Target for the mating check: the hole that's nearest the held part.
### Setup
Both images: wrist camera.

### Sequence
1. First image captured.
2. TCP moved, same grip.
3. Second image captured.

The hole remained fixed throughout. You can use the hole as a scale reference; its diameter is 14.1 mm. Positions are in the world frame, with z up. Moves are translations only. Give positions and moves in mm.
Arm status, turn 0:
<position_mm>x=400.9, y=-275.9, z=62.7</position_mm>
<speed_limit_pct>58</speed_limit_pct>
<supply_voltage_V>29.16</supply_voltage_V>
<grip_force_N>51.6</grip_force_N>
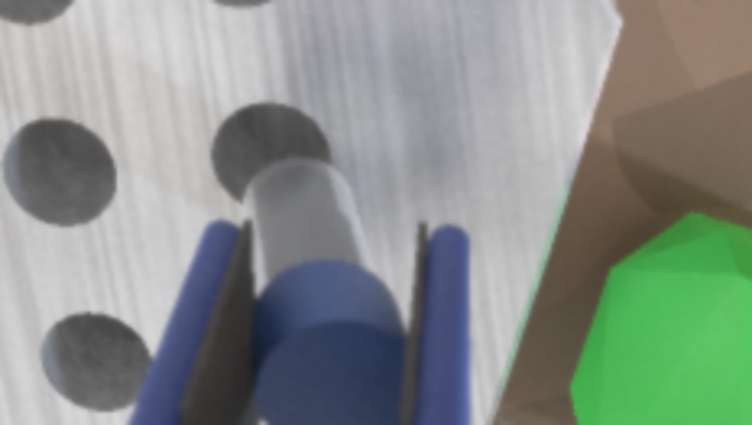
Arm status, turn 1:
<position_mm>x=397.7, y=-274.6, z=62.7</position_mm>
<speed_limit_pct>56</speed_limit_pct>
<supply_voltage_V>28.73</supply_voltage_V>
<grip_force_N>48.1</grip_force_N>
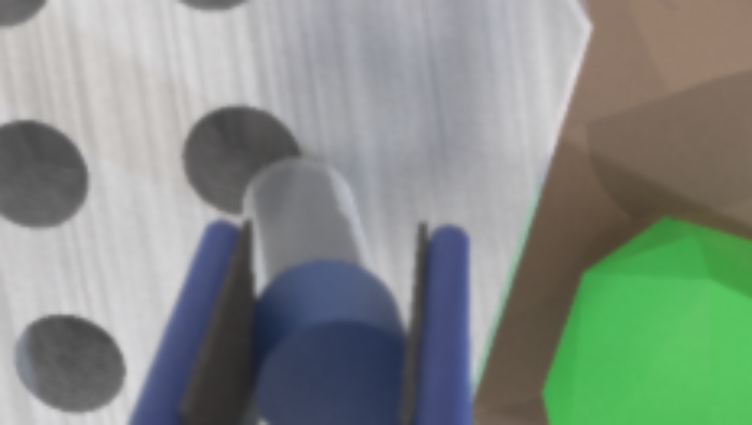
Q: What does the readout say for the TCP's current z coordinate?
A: 62.7 mm
